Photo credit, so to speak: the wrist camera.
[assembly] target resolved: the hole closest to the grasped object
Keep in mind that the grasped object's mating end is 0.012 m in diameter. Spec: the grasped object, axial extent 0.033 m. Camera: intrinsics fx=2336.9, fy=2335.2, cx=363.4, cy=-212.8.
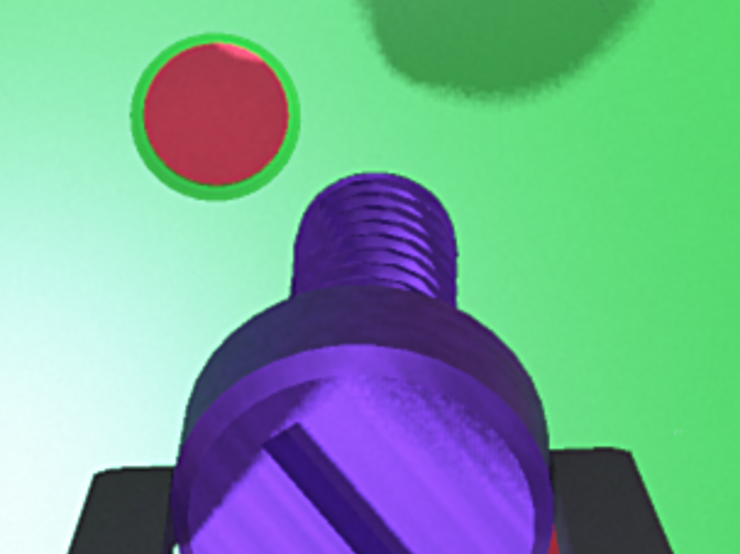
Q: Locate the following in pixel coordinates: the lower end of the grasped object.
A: [376, 240]
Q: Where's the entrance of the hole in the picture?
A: [215, 117]
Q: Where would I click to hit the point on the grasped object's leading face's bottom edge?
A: [377, 310]
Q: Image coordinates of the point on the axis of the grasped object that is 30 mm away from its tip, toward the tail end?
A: [362, 491]
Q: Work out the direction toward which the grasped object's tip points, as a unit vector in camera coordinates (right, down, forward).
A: [0.03, -0.32, 0.95]
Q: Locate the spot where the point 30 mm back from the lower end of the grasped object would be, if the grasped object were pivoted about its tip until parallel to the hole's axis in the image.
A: [385, 375]
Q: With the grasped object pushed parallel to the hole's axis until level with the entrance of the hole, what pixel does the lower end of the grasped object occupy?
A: [370, 157]
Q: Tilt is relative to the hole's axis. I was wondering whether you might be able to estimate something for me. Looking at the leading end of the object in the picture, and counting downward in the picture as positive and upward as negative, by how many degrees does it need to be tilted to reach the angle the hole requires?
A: +14°
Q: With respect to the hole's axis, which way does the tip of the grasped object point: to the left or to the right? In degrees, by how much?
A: right, 3°
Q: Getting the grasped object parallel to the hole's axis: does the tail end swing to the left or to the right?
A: right
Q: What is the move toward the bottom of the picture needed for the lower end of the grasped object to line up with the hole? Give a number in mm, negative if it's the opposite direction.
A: -3.4
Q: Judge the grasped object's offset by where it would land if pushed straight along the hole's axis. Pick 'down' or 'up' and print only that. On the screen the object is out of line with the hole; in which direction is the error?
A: down
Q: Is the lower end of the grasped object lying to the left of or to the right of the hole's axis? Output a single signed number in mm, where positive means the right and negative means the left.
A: 12.9
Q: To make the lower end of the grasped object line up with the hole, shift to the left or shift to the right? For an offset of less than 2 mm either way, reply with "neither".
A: left
